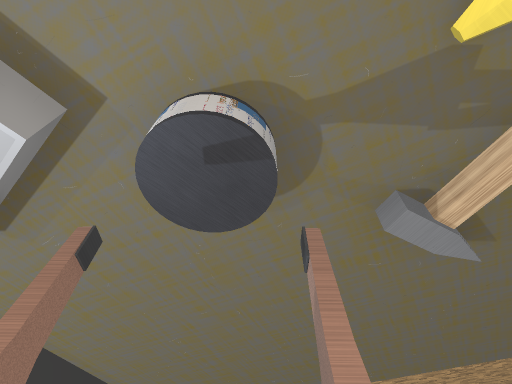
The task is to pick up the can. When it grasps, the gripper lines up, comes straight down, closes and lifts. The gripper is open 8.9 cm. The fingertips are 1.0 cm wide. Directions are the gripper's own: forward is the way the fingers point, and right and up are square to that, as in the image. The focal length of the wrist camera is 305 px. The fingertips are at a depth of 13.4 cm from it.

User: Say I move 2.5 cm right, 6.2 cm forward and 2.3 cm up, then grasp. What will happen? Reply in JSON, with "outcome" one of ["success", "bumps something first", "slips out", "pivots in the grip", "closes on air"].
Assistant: {"outcome": "bumps something first"}

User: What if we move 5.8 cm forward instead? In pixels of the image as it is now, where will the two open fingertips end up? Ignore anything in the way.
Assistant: (141, 165) and (291, 165)

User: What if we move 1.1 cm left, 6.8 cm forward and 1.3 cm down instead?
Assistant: (133, 173) and (271, 173)
